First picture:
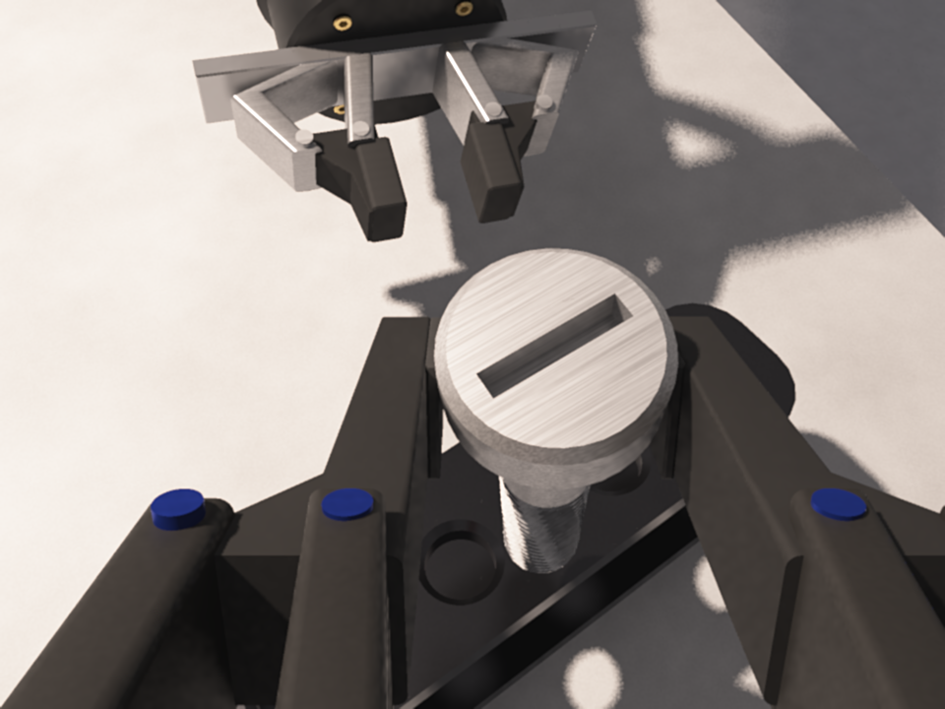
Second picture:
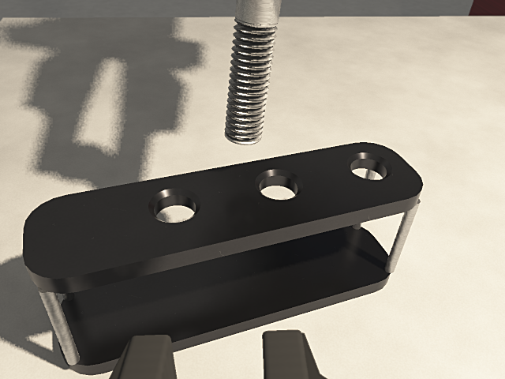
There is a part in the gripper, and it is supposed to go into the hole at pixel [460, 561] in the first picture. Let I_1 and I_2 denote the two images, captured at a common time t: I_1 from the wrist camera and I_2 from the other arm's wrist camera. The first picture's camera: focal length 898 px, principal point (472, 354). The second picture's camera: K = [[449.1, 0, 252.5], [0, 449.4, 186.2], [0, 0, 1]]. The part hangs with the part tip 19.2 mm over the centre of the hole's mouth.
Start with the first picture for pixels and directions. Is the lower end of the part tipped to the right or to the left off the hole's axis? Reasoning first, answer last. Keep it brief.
Lower end at (540, 537)
50 mm back along its center line: (547, 455)
If it were straight, that would be at (558, 424)
The difference has a component of 10.4 px to the left
At about 6.1 px/mm, that's 10.4 / 6.1 = 1.7 mm
Its rear end leans asin(1.7 / 50) = 2° that way, so its lower end points to the right
=> Right
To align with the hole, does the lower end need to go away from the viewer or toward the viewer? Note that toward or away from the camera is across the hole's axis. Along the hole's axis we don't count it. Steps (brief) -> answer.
The first picture: lower end at (540, 537), hole at (460, 561)
The second picture: lower end at (242, 136), hole at (278, 183)
Let g be the gap along the axis, d the offset away from the first picture's camera, and s the offset to the right in the first picture
s ≈ 17.6 mm
In the first picture it looks 4.0 mm out along the axis: 0.34 g + 0.93 d - 0.11 s = 4.0
In the second picture it looks 17.8 mm out along the axis: 0.78 g - 0.61 d + 0.14 s = 17.8
Solving: g = 19.2 mm, d = -0.6 mm
=> Away
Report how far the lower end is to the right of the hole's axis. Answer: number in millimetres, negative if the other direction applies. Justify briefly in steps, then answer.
Lower end at (540, 537), hole at (460, 561)
Gap along the axis ≈ 19.2 mm
Pushed straight in, it lands at (536, 568)
Its miss has a component of 76.1 px to the right
Scale that way ≈ 4.33 px/mm
Offset = 76.1 / 4.33 = 17.6 mm
=> +17.6
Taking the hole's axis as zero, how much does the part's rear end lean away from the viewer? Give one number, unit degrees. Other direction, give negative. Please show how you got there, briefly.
Lower end at (540, 537)
50 mm back along its center line: (547, 455)
If it were straight, that would be at (558, 424)
The difference has a component of 30.5 px toward the viewer
At about 5.41 px/mm, that's 30.5 / 5.41 = 5.6 mm
Its rear end leans asin(5.6 / 50) = 6° that way, so its lower end points away from the viewer
=> -6
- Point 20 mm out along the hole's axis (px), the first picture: (458, 528)
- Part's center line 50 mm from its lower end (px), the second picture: (257, 10)
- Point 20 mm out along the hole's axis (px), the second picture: (283, 145)
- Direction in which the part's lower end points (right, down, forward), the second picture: [-0.12, 0.82, 0.55]
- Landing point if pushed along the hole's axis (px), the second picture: (241, 173)
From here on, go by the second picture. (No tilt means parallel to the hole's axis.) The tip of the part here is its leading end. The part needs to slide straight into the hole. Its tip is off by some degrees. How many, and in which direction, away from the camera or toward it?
6 degrees, toward the camera.
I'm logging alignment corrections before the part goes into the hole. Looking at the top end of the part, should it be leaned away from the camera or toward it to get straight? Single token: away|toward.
toward
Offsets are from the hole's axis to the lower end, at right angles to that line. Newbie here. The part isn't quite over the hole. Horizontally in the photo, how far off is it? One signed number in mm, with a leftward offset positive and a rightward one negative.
+16.7 mm
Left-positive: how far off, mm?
16.7 mm
